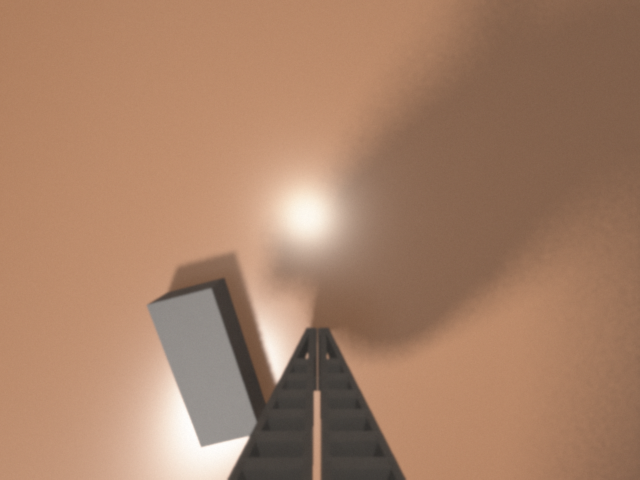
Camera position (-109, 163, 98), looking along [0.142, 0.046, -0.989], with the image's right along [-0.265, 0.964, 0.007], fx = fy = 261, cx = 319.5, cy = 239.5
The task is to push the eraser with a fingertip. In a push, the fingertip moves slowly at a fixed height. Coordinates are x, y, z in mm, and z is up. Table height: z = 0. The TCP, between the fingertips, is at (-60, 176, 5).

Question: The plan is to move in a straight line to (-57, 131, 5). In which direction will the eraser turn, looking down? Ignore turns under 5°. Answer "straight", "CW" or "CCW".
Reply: CCW

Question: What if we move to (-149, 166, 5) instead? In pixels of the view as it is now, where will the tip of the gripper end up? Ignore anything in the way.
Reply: (358, 87)

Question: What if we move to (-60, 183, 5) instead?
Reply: (334, 338)

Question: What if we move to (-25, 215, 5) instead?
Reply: (385, 434)
